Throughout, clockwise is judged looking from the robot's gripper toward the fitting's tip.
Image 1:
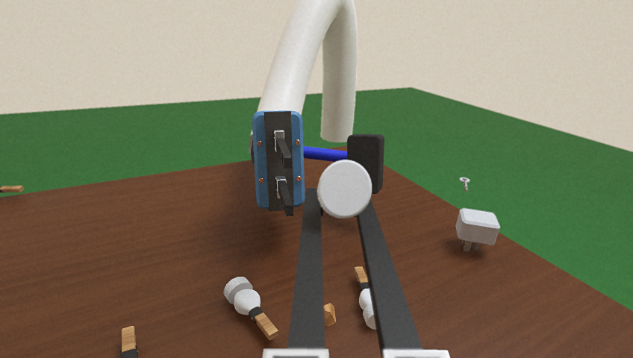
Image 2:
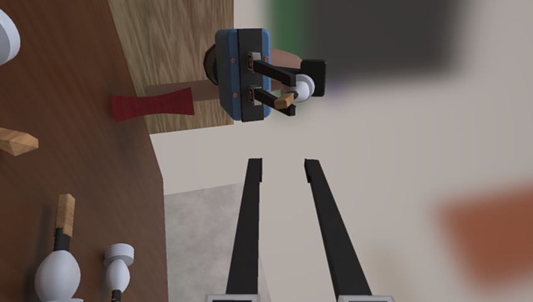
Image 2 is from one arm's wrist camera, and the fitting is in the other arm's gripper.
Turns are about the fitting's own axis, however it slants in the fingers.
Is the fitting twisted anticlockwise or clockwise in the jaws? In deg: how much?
10° clockwise
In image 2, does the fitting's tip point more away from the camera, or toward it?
Toward
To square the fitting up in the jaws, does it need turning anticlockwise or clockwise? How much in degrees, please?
10° anticlockwise
